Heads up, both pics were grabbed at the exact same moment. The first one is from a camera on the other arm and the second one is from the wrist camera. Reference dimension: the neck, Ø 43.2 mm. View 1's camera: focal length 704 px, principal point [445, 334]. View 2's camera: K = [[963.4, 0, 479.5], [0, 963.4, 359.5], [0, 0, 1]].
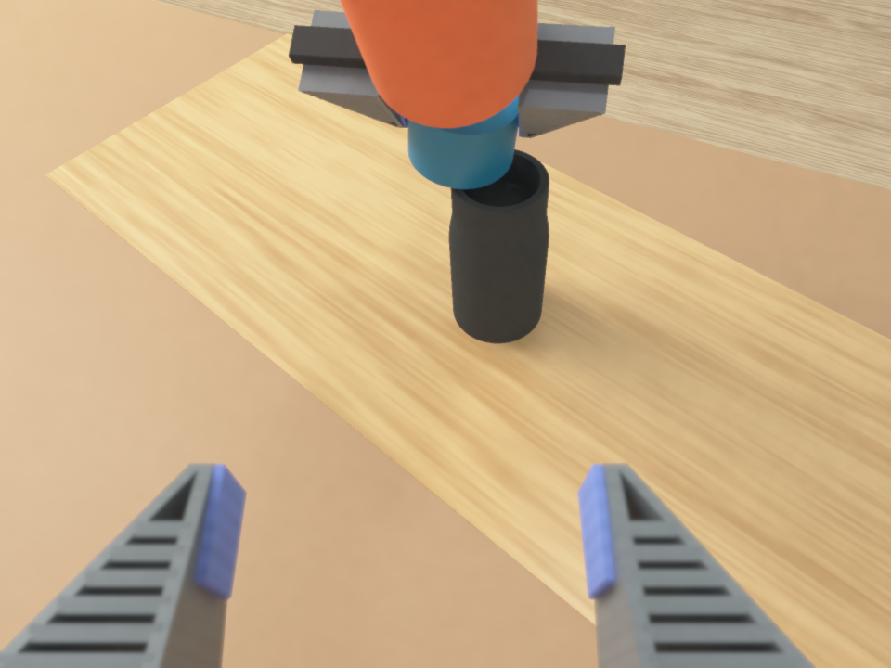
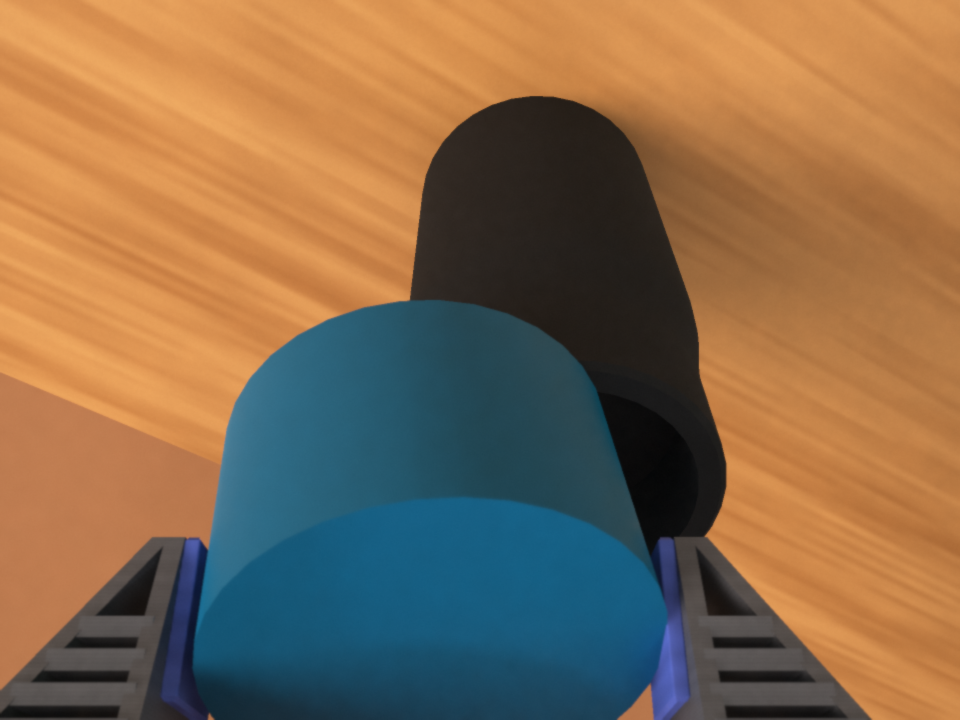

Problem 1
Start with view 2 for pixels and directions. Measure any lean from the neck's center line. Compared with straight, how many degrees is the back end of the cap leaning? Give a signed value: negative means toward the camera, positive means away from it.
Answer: +3°

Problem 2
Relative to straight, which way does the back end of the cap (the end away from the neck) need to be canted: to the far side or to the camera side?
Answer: Camera side

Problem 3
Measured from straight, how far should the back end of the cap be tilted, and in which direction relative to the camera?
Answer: 3°, toward the camera

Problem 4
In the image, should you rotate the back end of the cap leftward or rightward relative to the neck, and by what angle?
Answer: Leftward, 6°

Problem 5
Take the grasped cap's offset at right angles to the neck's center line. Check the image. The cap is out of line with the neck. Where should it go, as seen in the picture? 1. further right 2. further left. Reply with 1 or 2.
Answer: 1

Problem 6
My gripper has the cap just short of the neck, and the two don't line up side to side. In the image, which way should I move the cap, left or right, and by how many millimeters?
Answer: Right, 18.9 mm

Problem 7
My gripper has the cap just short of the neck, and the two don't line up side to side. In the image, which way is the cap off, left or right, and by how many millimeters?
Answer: Left, 18.9 mm

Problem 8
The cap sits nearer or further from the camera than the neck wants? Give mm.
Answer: Nearer, 11.3 mm.

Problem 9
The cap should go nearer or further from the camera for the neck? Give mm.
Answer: Further, 11.3 mm.
